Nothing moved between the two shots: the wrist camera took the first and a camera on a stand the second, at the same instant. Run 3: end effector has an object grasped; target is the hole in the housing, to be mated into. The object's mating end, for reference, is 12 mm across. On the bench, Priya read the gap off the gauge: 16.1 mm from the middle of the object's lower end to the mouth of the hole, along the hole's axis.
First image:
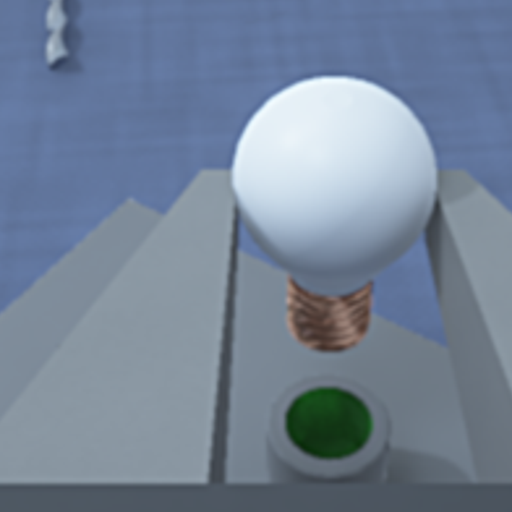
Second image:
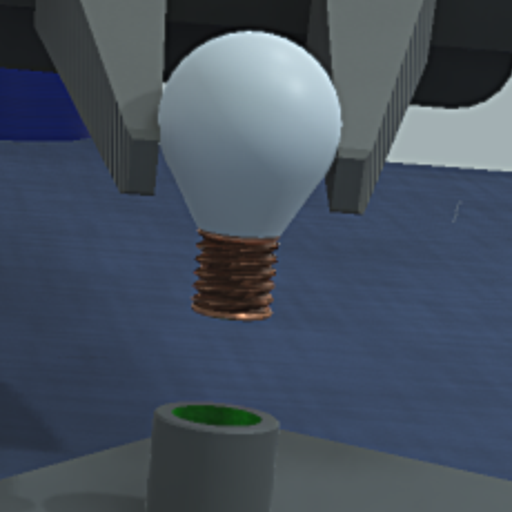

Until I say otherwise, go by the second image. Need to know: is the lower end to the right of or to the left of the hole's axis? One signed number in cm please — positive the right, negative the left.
0.06

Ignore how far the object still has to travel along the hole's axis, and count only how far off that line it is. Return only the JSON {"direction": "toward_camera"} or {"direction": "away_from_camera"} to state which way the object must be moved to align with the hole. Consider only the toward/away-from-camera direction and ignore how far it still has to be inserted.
{"direction": "away_from_camera"}

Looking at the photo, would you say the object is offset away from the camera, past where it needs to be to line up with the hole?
No
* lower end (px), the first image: [328, 322]
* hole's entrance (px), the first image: [328, 422]
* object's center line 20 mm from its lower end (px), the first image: [332, 220]
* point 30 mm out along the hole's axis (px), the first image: [335, 280]
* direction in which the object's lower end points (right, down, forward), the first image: [0.00, 0.79, 0.62]
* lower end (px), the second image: [231, 313]
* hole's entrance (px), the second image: [216, 415]
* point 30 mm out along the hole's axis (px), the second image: [236, 211]
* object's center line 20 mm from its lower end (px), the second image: [244, 173]
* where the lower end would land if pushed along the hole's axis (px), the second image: [220, 423]
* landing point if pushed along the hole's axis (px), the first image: [325, 394]
